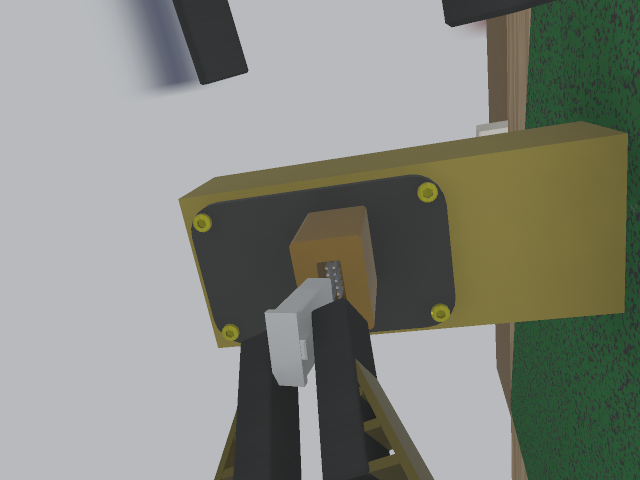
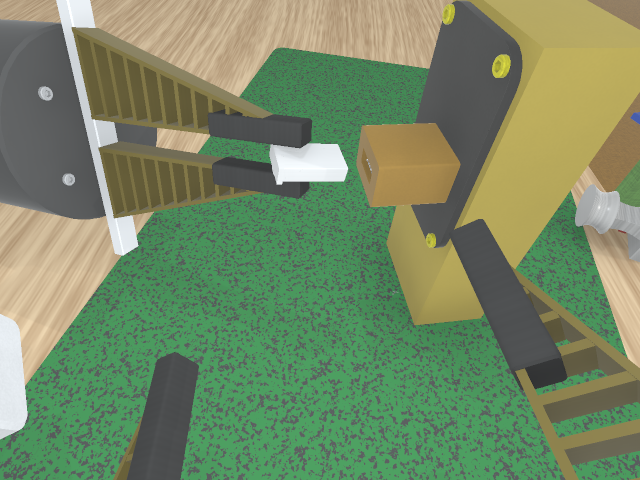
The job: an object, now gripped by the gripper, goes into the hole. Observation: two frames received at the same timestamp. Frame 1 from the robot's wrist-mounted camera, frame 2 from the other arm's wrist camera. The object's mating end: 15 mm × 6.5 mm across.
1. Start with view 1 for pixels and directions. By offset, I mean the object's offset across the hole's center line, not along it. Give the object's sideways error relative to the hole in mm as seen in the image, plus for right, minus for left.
-1.4 mm

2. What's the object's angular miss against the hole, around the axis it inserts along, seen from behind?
3 degrees clockwise

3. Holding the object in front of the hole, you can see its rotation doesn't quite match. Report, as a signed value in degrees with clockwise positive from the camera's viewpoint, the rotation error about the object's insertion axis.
+3 degrees

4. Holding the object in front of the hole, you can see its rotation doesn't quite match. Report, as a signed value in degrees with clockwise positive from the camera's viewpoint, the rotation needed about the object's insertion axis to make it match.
-3 degrees

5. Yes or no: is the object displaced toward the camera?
No

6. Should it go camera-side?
Yes.

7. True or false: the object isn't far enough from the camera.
False

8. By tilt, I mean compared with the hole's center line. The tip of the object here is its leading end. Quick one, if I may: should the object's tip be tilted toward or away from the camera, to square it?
Toward

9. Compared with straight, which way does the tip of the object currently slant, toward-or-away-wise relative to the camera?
Away from the camera

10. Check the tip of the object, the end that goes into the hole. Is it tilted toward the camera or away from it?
Away from it

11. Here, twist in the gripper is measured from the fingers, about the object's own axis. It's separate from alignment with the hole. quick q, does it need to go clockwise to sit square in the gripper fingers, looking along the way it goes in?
no

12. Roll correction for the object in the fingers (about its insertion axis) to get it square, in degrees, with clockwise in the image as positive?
-23°

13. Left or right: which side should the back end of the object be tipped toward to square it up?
Right

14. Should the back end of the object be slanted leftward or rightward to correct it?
It should be slanted rightward.
